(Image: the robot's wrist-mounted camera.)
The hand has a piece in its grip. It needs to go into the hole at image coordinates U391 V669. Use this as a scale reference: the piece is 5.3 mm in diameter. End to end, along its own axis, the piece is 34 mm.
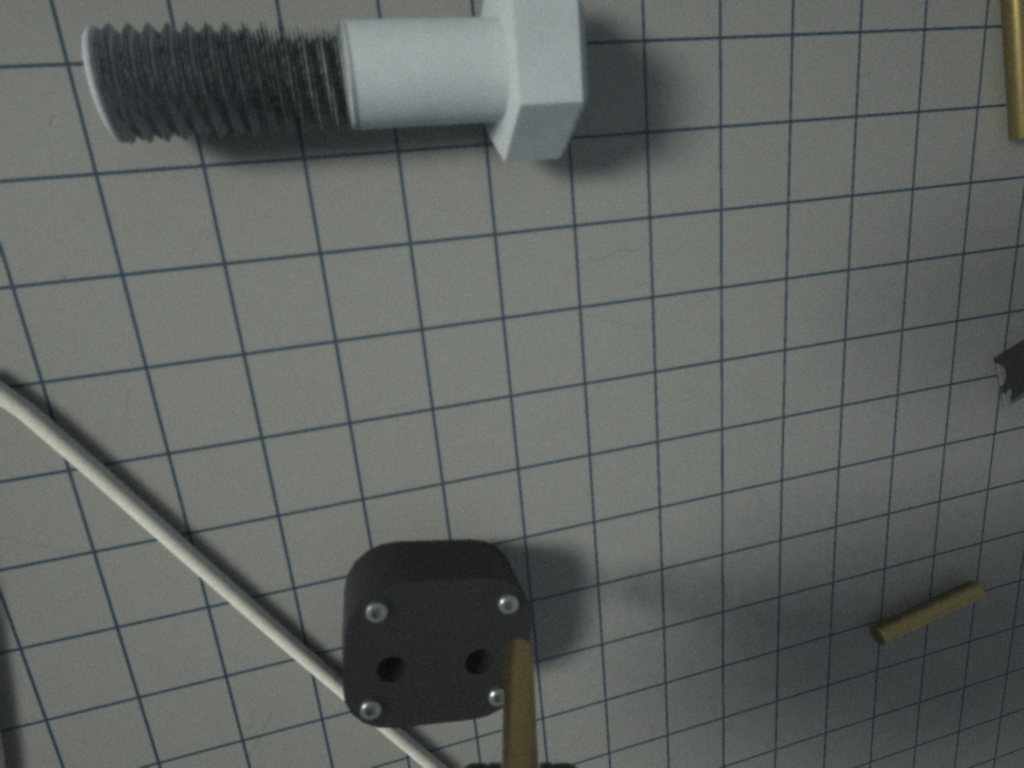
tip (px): [518, 651]
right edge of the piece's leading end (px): [532, 648]
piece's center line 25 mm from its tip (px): [520, 763]
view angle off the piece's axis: 37°
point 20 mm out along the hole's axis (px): [401, 750]
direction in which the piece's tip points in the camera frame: [0.00, -0.25, 0.97]
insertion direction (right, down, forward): [-0.26, -0.24, 0.94]
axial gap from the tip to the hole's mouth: 10.3 mm
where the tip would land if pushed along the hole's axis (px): [504, 618]

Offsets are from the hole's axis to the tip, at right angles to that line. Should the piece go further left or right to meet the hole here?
left

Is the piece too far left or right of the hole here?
right

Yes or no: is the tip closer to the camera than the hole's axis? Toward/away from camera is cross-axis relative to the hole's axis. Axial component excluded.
yes

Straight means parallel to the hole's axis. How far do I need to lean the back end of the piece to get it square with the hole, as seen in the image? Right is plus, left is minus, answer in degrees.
15°

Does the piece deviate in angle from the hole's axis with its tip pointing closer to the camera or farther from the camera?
farther
